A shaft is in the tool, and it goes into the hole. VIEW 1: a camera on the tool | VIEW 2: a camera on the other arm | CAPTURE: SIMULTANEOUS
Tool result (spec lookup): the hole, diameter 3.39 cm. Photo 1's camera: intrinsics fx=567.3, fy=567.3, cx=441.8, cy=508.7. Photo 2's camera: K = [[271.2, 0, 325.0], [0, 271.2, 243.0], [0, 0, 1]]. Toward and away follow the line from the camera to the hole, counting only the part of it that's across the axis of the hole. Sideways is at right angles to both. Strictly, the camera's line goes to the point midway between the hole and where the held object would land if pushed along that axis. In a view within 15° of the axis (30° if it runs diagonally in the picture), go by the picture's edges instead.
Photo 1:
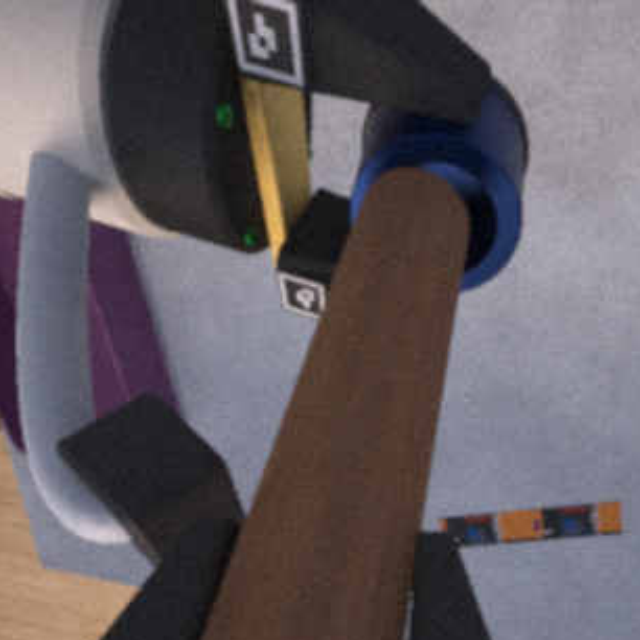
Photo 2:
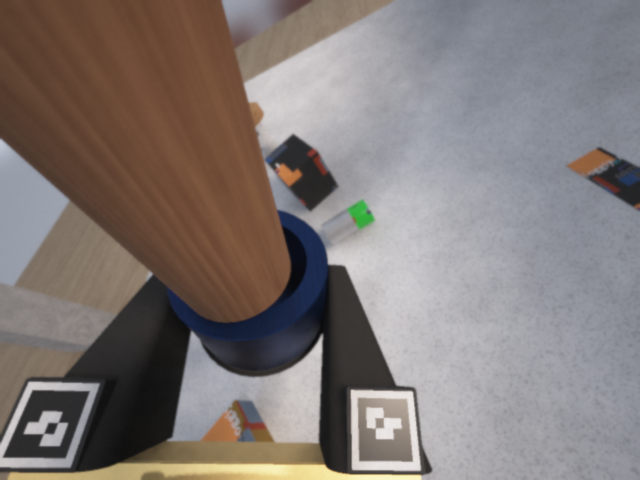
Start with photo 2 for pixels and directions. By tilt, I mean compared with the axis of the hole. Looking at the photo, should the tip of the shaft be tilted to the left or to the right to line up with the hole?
To the left.
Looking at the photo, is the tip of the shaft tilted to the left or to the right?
To the right.
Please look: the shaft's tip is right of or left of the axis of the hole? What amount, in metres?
0.0038 m left
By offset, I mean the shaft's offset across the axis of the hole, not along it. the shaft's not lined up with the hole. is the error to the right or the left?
to the left
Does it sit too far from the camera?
No.
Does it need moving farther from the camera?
Yes.
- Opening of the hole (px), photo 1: (435, 225)
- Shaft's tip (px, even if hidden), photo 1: (415, 221)
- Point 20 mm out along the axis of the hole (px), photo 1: (429, 275)
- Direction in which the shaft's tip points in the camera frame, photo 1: [0.12, -0.83, 0.55]
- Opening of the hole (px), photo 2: (250, 261)
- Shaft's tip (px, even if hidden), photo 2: (240, 274)
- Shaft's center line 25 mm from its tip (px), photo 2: (205, 215)
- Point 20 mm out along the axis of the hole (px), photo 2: (236, 215)
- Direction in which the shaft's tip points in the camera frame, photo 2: [0.03, 0.58, 0.81]
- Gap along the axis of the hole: 0.0018 m
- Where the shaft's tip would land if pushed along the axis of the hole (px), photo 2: (241, 277)
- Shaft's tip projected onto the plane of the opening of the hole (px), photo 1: (416, 217)
